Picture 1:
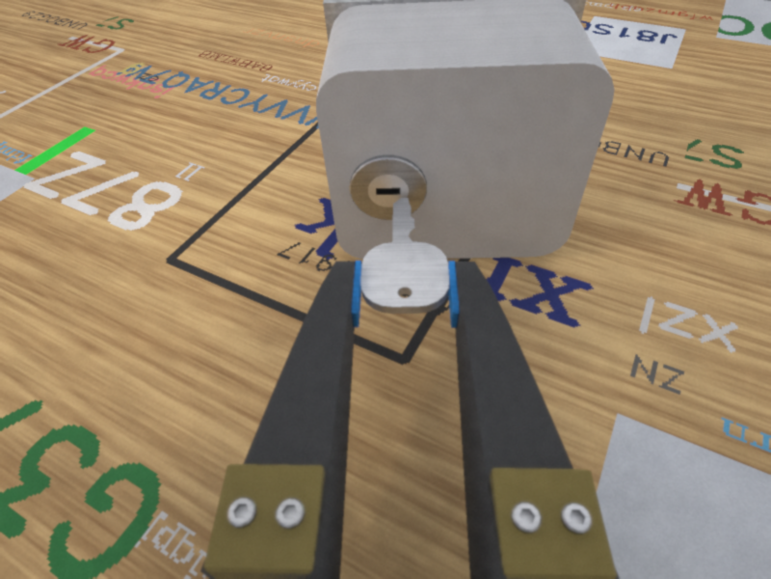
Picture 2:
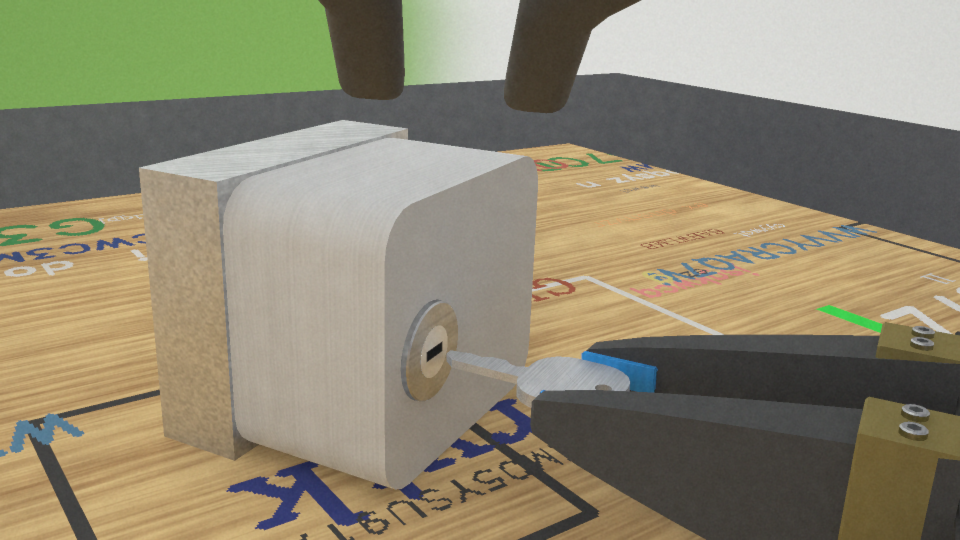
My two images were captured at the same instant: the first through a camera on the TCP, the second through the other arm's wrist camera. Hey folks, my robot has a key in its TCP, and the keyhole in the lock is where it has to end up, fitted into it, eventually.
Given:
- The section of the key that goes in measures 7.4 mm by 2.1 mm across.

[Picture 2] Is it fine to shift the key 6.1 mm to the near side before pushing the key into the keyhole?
Yes. It's already straight, so go ahead.
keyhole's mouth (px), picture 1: (388,191)
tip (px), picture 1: (404,200)
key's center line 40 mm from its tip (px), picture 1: (404,292)
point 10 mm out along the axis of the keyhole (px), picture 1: (387,211)
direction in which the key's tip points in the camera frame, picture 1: [0.02, -0.76, 0.65]
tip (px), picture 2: (448,355)
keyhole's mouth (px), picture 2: (434,351)
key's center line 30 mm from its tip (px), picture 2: (557,382)
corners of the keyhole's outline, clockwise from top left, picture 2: (426,352), (442,340), (442,351), (426,362)
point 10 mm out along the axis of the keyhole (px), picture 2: (469,360)
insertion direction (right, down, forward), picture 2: [-0.89, -0.18, 0.42]
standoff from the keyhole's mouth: 1.2 mm
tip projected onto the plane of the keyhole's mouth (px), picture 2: (444,354)
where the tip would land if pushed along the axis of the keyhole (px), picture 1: (404,197)
